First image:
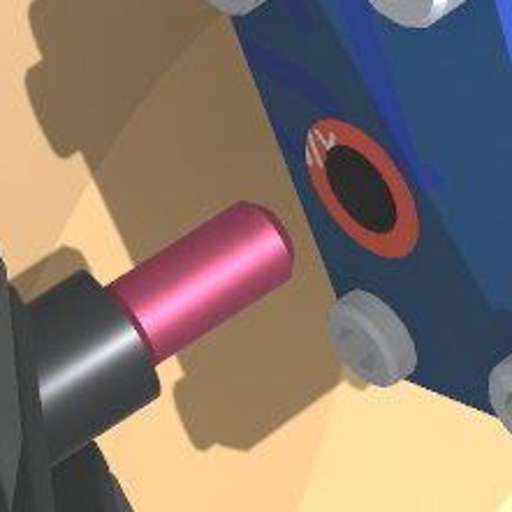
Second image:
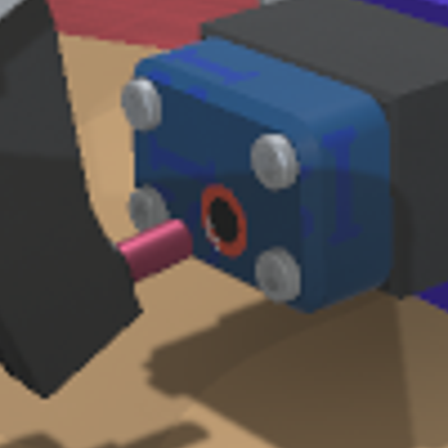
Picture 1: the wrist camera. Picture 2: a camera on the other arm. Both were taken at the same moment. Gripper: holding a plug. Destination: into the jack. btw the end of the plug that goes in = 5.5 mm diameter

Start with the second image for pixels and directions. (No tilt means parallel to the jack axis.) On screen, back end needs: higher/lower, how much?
Higher, 4°
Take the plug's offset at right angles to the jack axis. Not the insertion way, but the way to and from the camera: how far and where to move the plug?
0.8 mm closer to the camera
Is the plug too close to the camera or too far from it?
Too far
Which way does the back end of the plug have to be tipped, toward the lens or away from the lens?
Toward the lens
